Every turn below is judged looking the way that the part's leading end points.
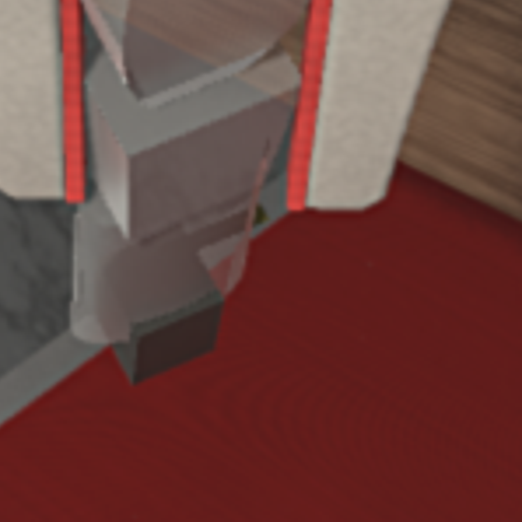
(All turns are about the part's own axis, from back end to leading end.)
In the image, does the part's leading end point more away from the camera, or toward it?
Away
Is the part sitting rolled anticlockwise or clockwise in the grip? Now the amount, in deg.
29 deg anticlockwise
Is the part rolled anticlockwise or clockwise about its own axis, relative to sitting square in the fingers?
Anticlockwise
